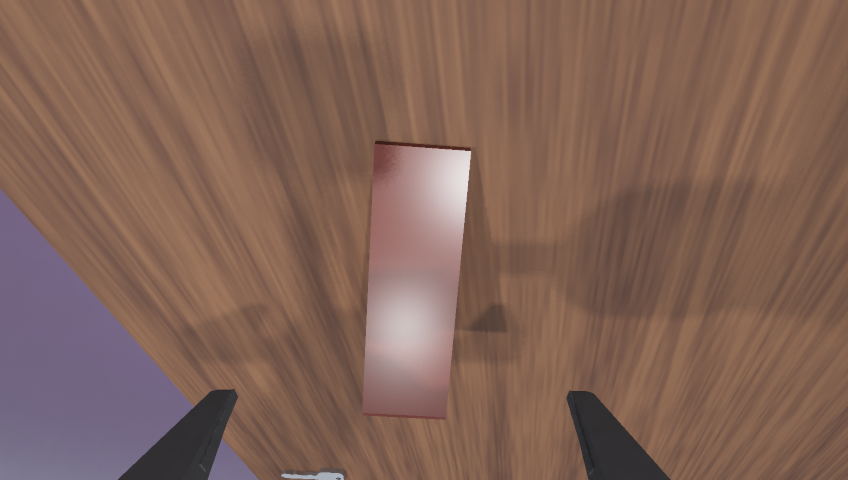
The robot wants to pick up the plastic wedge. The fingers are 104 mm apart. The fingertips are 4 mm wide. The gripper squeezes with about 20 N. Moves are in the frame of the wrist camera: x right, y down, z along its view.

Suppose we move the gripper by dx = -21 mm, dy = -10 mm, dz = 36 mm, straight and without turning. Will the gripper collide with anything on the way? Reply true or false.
false

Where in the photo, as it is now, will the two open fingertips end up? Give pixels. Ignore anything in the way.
(226, 333) and (482, 333)

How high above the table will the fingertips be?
32 mm
